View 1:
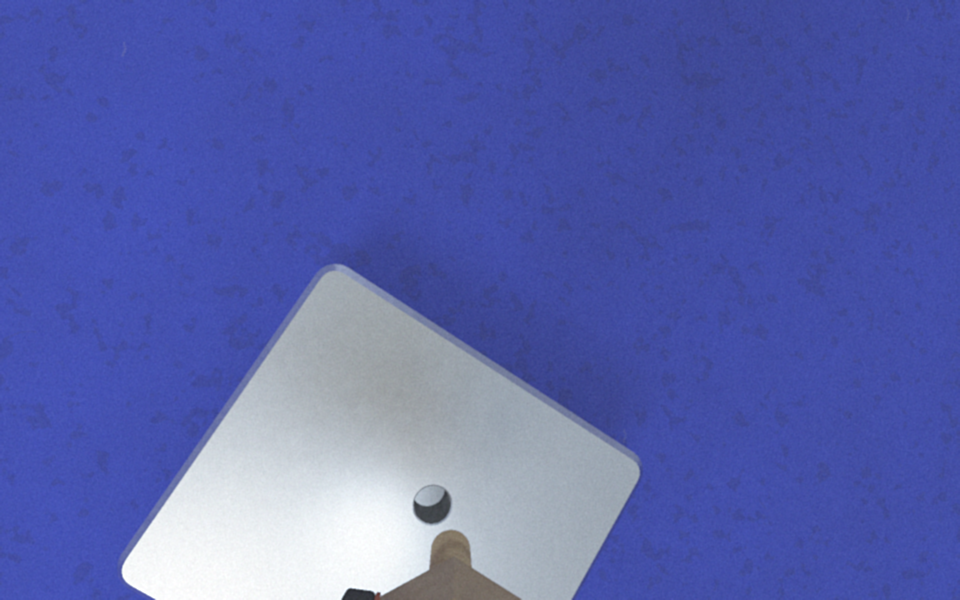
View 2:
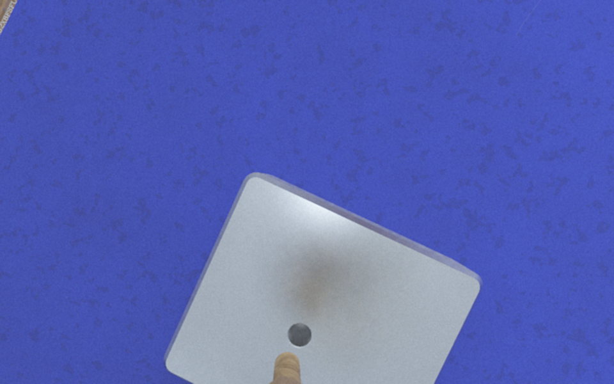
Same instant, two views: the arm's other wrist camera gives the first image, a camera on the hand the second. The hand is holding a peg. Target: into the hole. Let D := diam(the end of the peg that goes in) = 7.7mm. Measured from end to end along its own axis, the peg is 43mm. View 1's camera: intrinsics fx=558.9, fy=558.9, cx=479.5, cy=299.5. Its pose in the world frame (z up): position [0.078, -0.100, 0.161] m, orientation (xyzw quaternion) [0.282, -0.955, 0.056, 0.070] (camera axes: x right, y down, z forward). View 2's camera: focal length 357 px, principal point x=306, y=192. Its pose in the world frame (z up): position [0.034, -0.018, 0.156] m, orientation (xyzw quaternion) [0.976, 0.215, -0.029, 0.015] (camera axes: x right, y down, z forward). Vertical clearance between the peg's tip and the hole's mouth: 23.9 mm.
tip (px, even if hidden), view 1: x=450, y=548
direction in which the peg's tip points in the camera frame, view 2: [-0.05, 0.03, 1.00]
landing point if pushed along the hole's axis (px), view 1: x=439, y=511
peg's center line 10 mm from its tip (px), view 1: x=450, y=571
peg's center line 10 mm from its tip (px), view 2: x=286, y=380
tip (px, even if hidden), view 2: x=287, y=364

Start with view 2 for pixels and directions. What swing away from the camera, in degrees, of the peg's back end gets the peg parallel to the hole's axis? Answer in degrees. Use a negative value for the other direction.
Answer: +4

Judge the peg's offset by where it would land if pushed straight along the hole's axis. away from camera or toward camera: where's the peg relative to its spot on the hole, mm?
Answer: toward camera, 0.8 mm

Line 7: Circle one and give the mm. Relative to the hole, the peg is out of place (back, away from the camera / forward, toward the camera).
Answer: Forward, toward the camera, 0.8 mm
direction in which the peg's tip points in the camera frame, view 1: [-0.05, 0.03, 1.00]
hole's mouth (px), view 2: x=299, y=335
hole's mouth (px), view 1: x=432, y=505
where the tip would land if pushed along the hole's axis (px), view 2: x=294, y=331
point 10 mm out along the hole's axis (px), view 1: x=436, y=518
